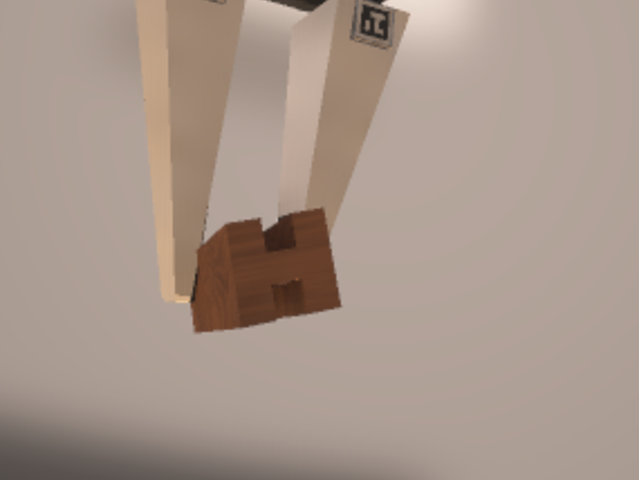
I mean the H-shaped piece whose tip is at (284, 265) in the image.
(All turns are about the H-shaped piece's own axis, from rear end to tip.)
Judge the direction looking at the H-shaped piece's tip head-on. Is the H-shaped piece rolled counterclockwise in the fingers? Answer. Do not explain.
Yes

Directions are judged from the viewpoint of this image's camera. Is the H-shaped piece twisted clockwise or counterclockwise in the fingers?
Counterclockwise

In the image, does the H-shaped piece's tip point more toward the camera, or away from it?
Toward

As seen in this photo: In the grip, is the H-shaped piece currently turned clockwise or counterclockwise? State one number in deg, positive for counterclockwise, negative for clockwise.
16
